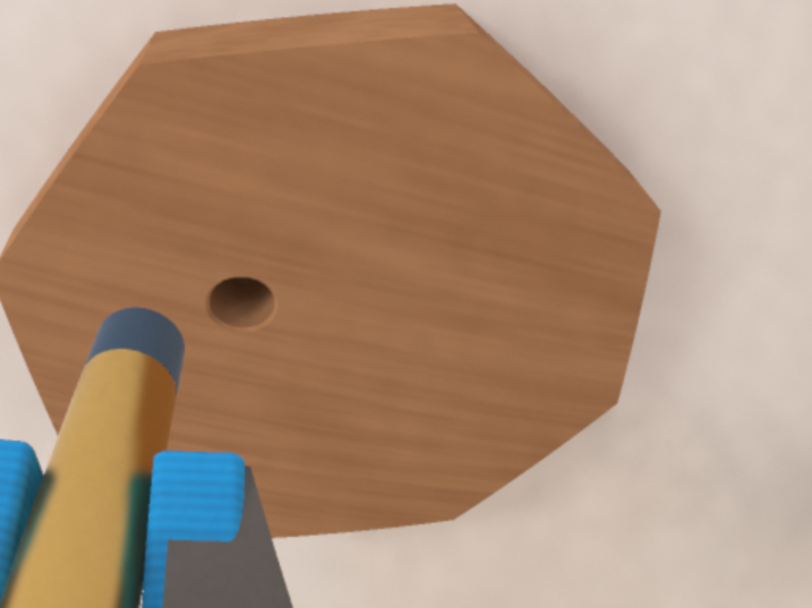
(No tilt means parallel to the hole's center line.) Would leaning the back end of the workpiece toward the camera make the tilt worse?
Yes

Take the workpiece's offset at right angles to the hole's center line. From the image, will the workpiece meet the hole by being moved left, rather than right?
No

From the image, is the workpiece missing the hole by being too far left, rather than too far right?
Yes

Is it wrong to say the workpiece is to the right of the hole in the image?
Yes

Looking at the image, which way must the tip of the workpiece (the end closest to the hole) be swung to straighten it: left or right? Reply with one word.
left

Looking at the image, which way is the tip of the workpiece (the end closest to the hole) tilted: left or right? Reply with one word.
right

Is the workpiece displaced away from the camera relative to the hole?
No

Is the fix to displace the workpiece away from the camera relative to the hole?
Yes

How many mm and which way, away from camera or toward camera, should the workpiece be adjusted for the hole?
20 mm away from the camera.
